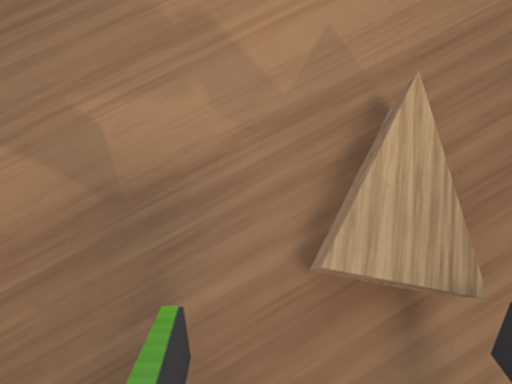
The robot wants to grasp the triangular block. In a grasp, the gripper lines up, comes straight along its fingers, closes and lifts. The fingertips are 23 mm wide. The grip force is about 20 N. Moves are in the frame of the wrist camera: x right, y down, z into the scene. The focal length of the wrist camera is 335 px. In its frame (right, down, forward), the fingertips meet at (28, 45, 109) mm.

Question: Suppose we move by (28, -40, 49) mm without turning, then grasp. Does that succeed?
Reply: Yes.
